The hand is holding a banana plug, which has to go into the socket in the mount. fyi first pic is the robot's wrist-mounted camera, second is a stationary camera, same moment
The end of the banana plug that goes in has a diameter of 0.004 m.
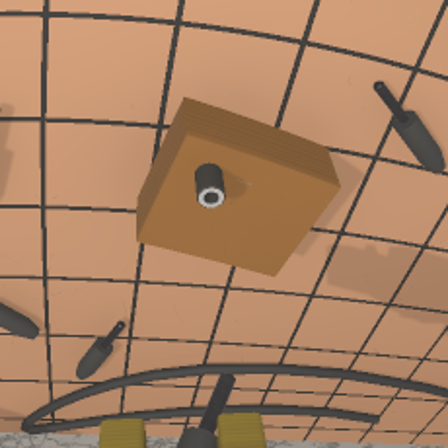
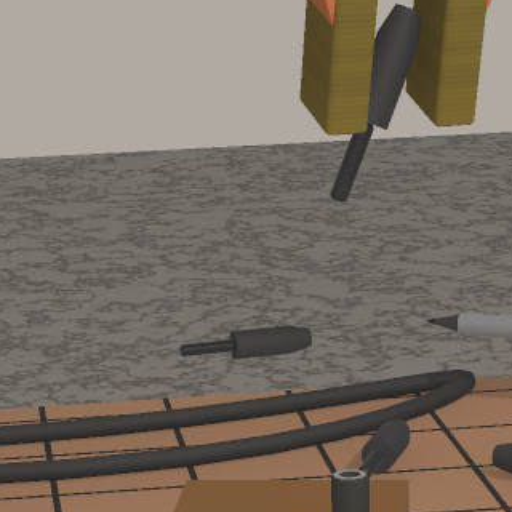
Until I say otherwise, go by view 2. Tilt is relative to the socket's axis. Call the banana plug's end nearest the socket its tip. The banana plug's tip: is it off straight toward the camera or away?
Toward, by 8°.
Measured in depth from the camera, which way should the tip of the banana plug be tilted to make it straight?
Away from the camera
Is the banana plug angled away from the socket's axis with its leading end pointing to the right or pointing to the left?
left
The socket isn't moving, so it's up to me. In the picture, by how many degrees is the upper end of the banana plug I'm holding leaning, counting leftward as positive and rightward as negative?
-22°
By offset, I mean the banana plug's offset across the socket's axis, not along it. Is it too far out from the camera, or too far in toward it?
Too far out from the camera, 3.9 mm.
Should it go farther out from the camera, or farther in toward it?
Farther in toward the camera, 3.9 mm.
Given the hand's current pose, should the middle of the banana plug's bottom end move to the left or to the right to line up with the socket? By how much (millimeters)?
right, 1.3 mm
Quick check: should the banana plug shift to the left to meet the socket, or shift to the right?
It should shift to the right.
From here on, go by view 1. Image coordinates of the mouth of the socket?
(211, 197)
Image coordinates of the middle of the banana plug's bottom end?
(228, 375)
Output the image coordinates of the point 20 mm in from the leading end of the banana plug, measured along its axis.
(199, 446)
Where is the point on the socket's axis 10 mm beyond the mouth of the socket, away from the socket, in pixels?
(213, 219)
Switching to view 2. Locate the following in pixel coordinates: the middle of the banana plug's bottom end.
(337, 200)
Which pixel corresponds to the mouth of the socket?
(349, 474)
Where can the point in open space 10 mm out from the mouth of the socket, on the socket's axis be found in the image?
(348, 431)
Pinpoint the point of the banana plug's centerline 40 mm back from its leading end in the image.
(402, 26)
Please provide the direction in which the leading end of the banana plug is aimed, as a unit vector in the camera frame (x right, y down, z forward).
[-0.35, 0.93, 0.10]
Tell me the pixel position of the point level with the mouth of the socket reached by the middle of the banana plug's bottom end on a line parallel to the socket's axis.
(343, 469)
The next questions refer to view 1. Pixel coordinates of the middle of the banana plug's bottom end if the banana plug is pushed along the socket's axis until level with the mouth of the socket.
(210, 208)
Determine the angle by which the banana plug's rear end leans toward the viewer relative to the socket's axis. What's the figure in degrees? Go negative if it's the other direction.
2
